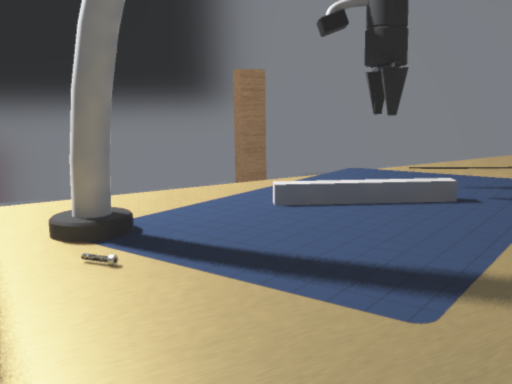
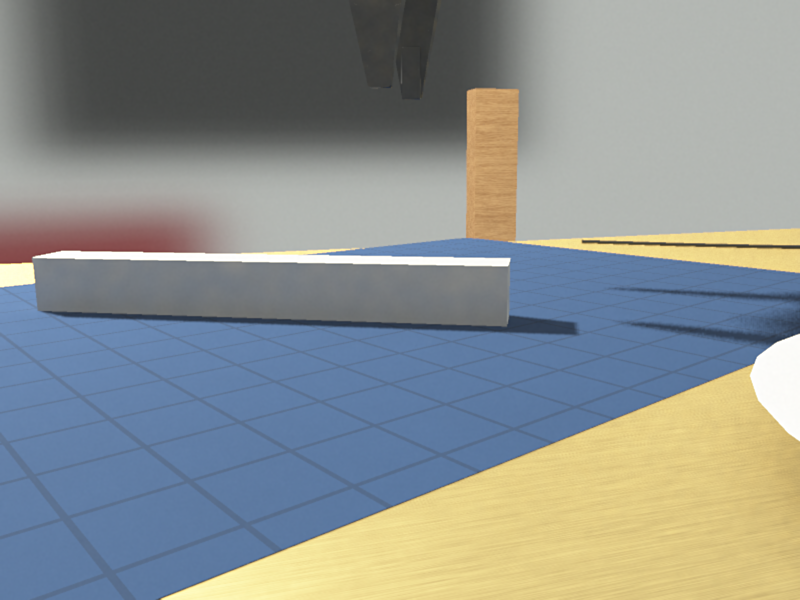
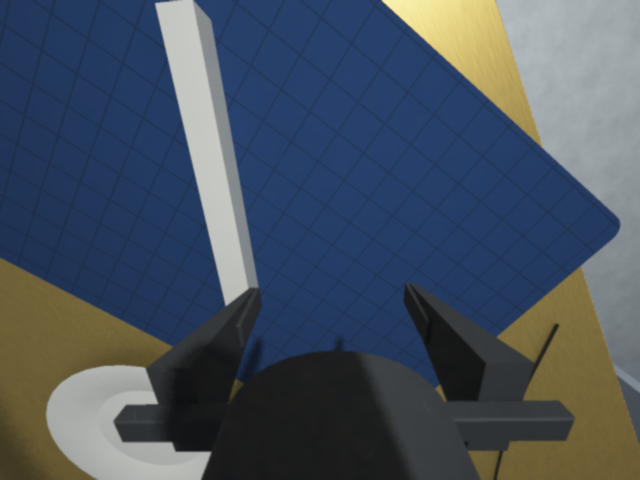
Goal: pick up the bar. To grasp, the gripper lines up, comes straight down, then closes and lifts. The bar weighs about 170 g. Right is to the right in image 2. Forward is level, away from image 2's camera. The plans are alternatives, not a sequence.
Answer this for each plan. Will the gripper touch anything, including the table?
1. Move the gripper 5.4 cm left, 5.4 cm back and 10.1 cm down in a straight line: Yes.
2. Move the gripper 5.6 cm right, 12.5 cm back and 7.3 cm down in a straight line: No.
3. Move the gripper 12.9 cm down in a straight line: Yes.
